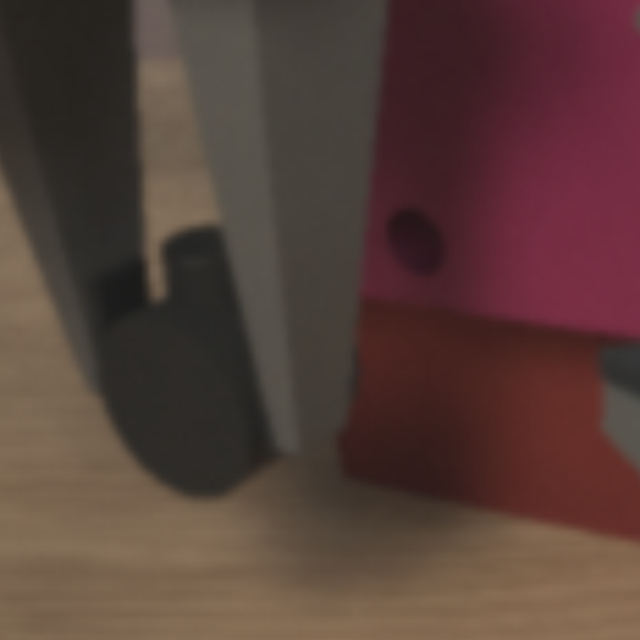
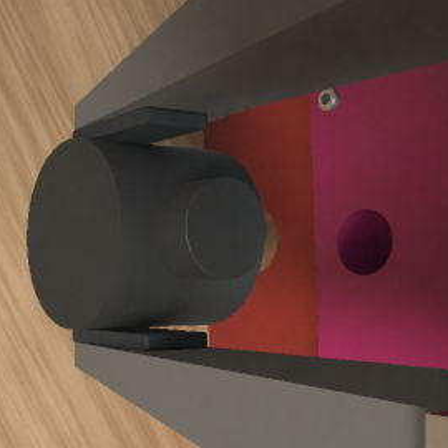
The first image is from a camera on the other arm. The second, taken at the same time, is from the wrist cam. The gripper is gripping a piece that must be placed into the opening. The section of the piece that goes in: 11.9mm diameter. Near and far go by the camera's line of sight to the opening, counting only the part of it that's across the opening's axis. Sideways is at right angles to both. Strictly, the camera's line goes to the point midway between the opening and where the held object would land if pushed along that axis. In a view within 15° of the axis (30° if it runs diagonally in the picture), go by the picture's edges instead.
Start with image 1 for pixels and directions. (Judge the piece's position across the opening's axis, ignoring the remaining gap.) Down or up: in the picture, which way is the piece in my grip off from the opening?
down
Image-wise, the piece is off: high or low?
Low
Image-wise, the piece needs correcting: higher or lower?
Higher
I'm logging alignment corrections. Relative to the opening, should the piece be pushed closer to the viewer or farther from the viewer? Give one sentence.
It should be pushed closer to the viewer.
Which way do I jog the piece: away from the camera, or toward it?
toward
